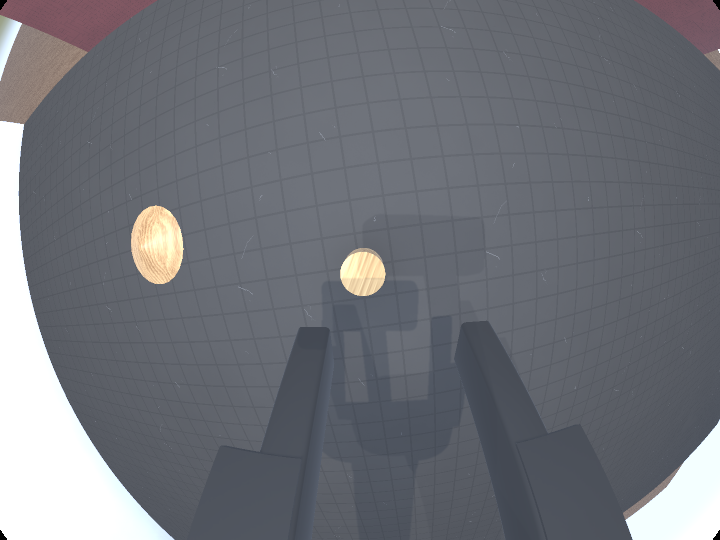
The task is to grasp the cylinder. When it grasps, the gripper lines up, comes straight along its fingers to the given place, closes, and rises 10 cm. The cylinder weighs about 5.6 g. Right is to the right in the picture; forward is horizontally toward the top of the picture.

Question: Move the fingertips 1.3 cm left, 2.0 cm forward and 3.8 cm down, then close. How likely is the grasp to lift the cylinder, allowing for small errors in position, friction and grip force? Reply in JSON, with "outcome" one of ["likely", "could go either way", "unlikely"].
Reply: {"outcome": "could go either way"}

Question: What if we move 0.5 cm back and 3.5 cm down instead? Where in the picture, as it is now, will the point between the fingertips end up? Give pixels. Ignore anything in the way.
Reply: (390, 324)

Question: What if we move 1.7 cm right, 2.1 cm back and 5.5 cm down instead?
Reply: (412, 335)

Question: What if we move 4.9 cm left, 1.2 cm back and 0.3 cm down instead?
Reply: (287, 361)

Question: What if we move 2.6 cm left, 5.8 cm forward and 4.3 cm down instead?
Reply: (342, 208)
